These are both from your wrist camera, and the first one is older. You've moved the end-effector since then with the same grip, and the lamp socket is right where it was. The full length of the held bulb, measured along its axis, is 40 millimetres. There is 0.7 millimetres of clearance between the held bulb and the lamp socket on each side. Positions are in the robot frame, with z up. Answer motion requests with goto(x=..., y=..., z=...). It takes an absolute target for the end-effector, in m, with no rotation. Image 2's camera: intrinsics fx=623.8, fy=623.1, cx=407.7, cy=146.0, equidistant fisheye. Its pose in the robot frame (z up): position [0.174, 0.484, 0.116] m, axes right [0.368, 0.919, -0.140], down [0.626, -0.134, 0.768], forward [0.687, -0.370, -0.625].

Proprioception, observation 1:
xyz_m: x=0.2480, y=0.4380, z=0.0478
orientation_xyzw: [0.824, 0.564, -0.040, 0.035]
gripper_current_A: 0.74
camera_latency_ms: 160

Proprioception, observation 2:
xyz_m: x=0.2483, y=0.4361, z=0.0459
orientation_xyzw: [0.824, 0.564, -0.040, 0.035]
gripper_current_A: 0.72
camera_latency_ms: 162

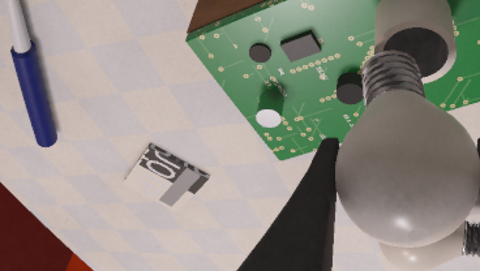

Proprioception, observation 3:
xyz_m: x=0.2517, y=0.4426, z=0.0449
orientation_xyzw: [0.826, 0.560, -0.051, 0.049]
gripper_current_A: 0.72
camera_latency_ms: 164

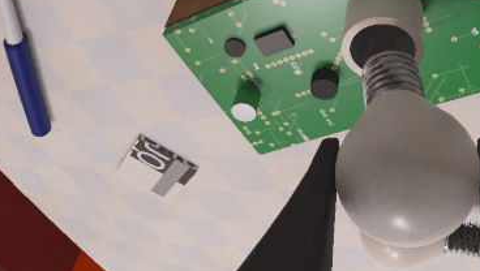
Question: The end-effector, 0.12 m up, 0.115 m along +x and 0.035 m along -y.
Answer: goto(x=0.3667, y=0.4076, z=0.1649)
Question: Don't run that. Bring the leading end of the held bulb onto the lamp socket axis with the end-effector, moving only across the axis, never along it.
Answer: goto(x=0.2478, y=0.4426, z=0.0449)
